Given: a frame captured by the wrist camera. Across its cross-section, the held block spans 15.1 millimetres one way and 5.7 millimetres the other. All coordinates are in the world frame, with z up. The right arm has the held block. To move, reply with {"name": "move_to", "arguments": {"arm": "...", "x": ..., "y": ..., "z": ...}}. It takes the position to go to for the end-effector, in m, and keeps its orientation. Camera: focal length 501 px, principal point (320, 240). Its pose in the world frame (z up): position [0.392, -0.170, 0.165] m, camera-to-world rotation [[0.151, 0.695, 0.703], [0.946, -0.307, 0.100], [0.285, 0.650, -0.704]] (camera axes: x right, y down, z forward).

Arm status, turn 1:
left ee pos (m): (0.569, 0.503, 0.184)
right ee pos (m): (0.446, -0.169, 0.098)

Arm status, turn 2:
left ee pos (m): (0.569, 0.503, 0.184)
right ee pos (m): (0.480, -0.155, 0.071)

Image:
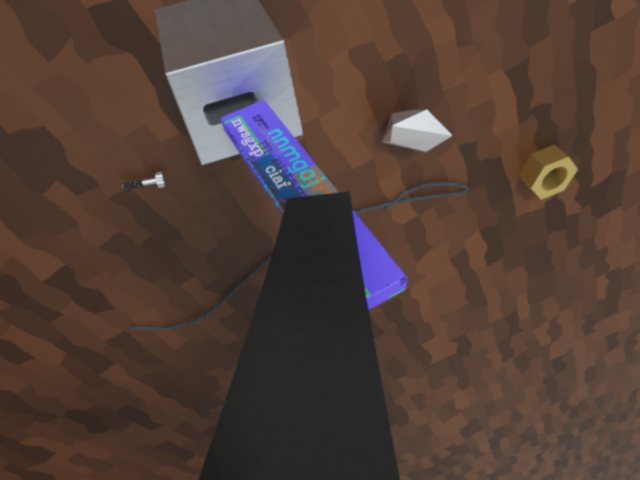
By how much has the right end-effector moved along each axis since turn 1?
(0.034, 0.014, -0.027)
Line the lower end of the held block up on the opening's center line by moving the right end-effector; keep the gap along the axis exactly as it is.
{"name": "move_to", "arguments": {"arm": "right", "x": 0.479, "y": -0.158, "z": 0.071}}
